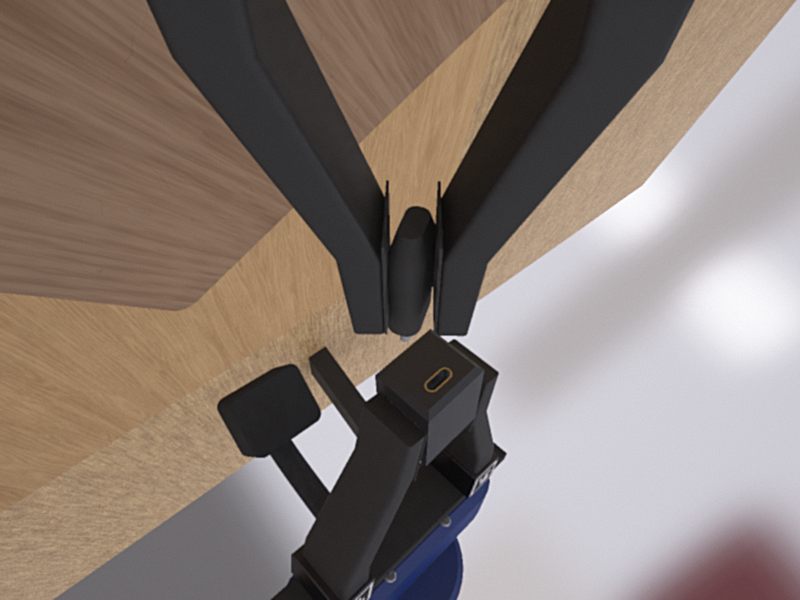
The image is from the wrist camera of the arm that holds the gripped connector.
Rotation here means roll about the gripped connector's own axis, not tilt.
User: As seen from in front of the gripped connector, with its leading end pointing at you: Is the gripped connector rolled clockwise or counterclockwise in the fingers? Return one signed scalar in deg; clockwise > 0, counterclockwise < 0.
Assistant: -17
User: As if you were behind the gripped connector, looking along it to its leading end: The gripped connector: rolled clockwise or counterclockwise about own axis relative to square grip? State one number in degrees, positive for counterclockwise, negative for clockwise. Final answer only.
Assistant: -17
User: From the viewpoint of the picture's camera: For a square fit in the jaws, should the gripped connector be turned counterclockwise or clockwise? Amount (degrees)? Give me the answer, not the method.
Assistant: counterclockwise, 17°
